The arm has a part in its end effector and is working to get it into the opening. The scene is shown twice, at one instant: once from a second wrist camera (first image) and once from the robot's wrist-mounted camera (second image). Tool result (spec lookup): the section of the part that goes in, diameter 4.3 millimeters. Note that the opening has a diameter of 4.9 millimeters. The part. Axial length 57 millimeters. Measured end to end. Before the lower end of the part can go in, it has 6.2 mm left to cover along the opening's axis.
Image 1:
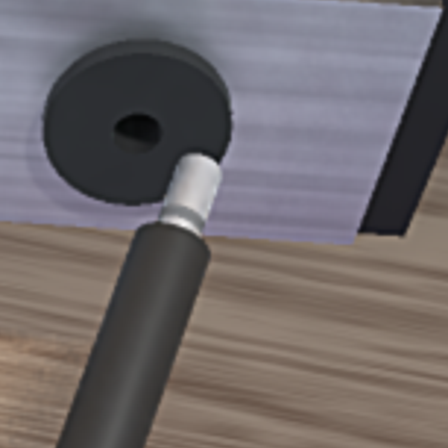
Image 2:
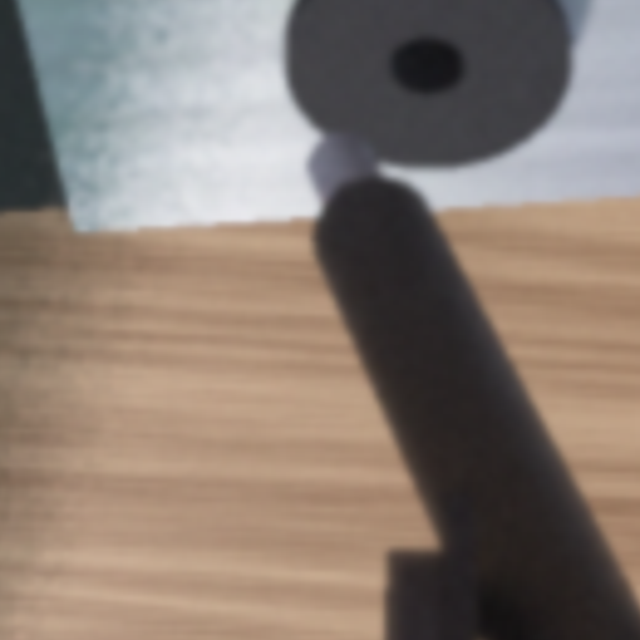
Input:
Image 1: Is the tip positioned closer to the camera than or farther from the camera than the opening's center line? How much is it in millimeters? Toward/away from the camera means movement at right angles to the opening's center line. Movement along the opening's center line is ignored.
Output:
0.7 mm closer
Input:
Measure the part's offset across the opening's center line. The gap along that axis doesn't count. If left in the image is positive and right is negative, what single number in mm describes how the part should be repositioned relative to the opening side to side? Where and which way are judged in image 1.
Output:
+5.9 mm
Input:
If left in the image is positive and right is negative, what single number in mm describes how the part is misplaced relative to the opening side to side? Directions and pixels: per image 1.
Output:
-5.9 mm
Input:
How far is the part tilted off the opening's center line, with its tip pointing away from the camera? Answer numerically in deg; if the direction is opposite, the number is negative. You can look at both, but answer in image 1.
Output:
-11
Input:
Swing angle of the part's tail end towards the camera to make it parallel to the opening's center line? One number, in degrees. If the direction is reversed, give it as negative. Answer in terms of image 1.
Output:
11
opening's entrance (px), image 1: (137, 134)
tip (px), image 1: (200, 168)
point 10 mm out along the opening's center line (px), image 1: (138, 207)
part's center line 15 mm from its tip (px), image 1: (151, 303)
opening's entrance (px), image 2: (427, 66)
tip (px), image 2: (338, 161)
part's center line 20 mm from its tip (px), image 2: (420, 331)
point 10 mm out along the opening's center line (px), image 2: (426, 179)
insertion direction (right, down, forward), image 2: [0.03, -0.57, 0.82]
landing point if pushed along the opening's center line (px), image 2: (342, 92)
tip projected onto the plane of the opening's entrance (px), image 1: (197, 123)
